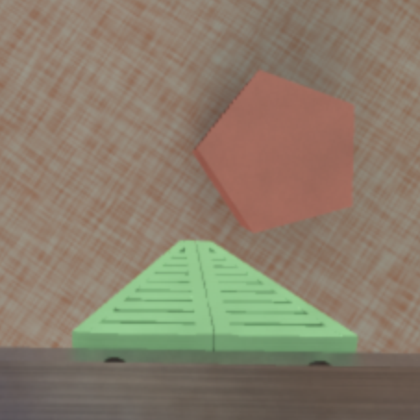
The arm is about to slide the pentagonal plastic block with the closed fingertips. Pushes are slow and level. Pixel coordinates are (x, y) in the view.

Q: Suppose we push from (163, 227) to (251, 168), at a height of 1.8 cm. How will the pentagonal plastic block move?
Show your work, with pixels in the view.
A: In the view, it goes mostly right.
The center of mass is at (274, 153).
The push's line passes through the center of mass.
Pushing right, through the center of mass, slides it with almost no turn.
Answer: It slides along with almost no turn.
